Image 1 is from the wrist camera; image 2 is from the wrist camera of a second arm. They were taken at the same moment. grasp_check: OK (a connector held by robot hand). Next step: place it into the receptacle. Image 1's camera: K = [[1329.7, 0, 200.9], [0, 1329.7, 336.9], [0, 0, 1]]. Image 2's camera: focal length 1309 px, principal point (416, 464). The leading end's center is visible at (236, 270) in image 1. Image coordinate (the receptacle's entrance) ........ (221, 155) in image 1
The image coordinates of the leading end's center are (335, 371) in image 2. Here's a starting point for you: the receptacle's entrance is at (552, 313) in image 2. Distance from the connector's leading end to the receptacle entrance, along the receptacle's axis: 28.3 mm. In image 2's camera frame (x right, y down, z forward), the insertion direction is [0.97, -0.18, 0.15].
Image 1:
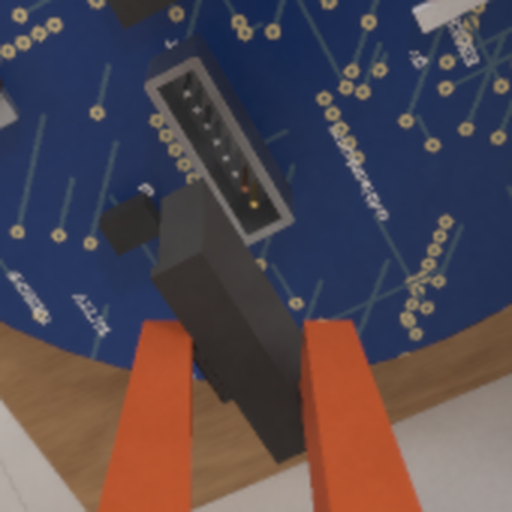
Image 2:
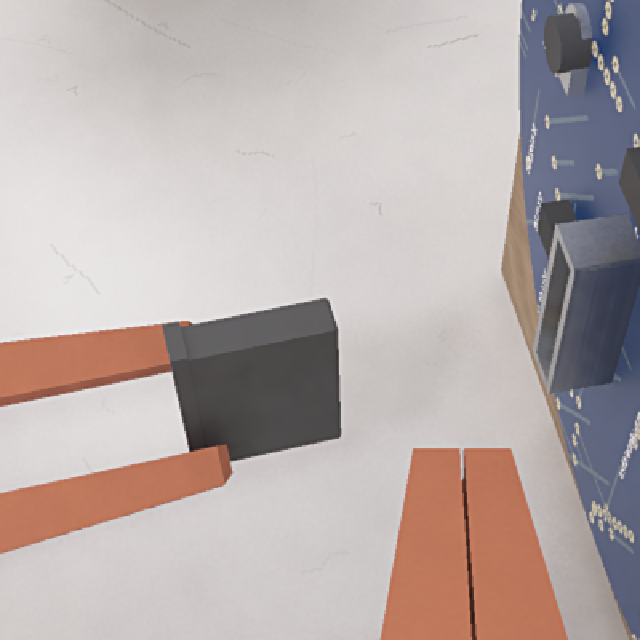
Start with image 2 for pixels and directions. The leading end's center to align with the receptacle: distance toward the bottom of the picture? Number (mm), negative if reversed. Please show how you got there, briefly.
Leading end at (335, 371), receptacle at (552, 313)
Gap along the axis ≈ 28.3 mm
Pushed straight in, it lands at (553, 333)
Its miss has a component of 19.6 px toward the bottom of the picture
Scale that way ≈ 7.87 px/mm
Offset = 19.6 / 7.87 = 2.5 mm
So: -2.5

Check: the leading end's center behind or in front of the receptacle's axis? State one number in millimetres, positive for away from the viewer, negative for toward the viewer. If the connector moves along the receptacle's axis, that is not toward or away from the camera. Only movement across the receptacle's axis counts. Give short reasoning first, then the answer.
Image 2: leading end at (335, 371), receptacle at (552, 313)
Image 1: leading end at (236, 270), receptacle at (221, 155)
Let g be the gap along the axis, d the offset away from image 2's camera, and s the offset downward in image 2
s ≈ 2.5 mm
In image 2 it looks 27.6 mm out along the axis: 0.96 g + 0.27 d = 27.6
In image 1 it looks 12.3 mm out along the axis: 0.4 g + 0.92 d + 0.04 s = 12.3
Solving: g = 28.5 mm, d = 0.9 mm
So: 0.9

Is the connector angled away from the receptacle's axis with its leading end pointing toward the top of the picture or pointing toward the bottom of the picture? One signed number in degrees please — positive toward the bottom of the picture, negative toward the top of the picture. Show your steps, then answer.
Leading end at (335, 371)
10 mm back along its center line: (256, 387)
If it were straight, that would be at (256, 384)
The difference has a component of 2.9 px toward the bottom of the picture
At about 8.11 px/mm, that's 2.9 / 8.11 = 0.4 mm
Its tail end leans asin(0.4 / 10) = 2° that way, so its leading end points toward the top of the picture
So: -2

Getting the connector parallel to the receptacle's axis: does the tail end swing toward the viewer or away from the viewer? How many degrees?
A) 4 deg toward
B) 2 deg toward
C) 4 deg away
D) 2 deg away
D

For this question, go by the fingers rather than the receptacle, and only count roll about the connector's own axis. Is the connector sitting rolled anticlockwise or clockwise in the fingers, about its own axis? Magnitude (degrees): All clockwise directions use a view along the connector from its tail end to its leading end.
30 deg anticlockwise

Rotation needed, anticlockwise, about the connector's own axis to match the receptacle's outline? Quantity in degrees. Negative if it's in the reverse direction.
-1
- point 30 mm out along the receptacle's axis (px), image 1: (214, 267)
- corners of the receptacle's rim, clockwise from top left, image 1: (156, 88), (193, 68), (282, 218), (247, 235)
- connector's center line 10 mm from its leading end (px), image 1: (238, 314)
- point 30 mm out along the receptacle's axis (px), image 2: (319, 353)
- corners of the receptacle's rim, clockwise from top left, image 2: (557, 237), (570, 270), (547, 382), (536, 352)
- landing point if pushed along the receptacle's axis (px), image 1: (239, 164)

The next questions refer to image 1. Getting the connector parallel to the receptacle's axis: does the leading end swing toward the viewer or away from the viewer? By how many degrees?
1 deg toward

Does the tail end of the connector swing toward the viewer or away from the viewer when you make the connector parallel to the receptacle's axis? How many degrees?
1 deg away

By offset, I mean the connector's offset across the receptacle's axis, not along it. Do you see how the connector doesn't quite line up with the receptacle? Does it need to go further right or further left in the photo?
It needs to go further left.
